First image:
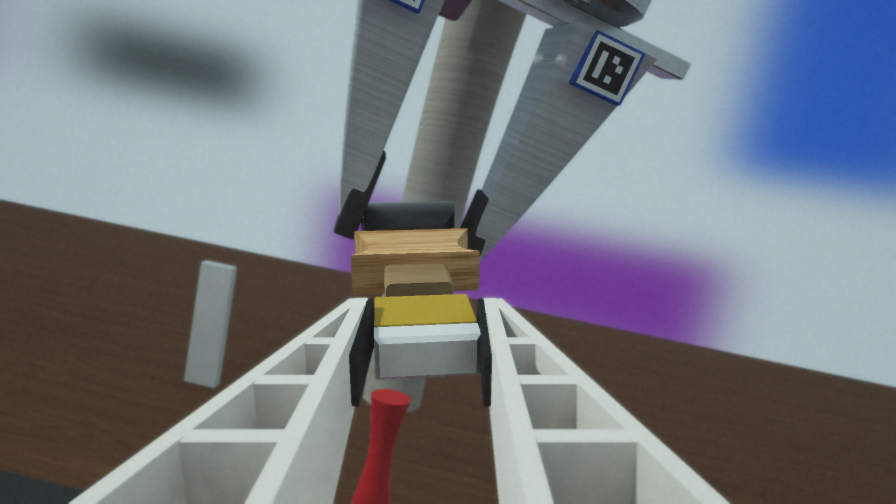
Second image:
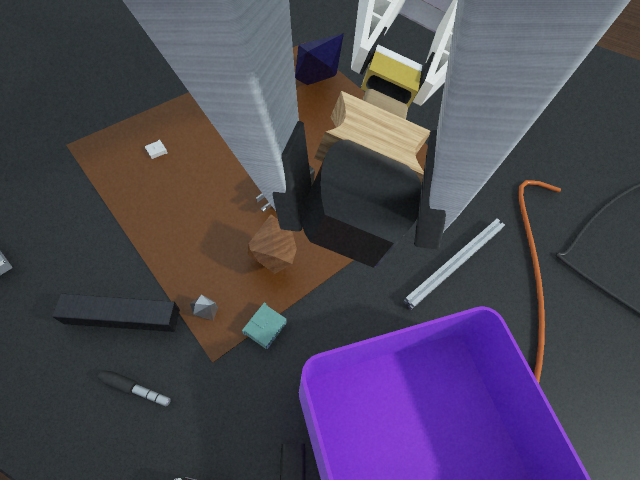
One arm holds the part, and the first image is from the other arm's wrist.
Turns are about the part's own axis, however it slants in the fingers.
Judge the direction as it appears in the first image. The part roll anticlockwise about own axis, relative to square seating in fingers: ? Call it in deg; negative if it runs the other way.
23
